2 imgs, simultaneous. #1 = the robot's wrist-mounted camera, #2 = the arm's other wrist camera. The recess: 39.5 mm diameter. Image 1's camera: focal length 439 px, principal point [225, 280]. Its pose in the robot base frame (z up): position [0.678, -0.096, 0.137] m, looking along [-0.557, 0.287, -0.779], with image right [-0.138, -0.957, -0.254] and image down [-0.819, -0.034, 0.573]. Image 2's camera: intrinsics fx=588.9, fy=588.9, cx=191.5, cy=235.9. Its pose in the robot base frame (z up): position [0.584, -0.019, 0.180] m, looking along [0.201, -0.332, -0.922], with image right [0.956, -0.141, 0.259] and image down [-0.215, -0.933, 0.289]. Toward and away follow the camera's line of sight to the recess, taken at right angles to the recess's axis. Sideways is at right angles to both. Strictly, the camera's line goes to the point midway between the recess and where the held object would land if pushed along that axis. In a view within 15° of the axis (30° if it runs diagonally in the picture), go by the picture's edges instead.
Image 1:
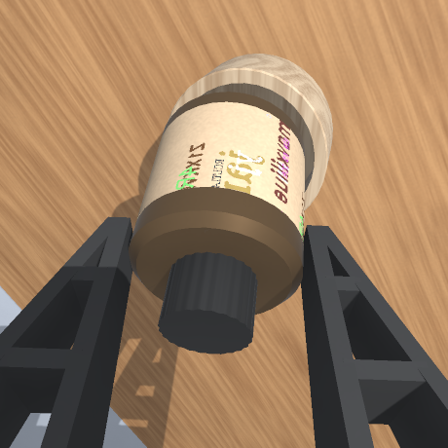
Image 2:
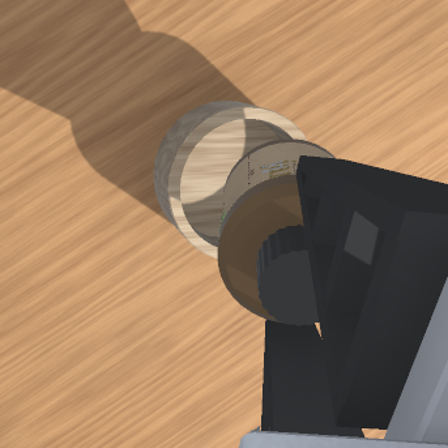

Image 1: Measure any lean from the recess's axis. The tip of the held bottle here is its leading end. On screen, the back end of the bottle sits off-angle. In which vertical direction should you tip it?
Up
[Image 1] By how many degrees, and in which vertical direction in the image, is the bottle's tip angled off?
20° up
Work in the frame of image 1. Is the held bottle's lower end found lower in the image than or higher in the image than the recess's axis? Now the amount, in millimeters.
higher, 6.9 mm
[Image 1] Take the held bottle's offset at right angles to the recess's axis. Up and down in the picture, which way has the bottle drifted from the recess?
Up
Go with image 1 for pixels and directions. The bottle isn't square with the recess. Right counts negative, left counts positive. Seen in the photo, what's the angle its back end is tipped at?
-7°
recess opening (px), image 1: [242, 159]
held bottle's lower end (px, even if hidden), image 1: [233, 151]
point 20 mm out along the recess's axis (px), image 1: [223, 188]
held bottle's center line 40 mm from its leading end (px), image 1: [212, 288]
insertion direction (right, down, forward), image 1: [0.25, -0.57, 0.78]
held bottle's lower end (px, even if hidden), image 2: [285, 198]
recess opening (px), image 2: [245, 187]
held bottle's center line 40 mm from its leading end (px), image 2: [297, 266]
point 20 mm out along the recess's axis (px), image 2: [271, 203]
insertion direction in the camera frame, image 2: [-0.26, -0.29, 0.92]
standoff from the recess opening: 13.5 mm
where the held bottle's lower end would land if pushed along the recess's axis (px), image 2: [267, 187]
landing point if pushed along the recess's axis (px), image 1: [245, 134]
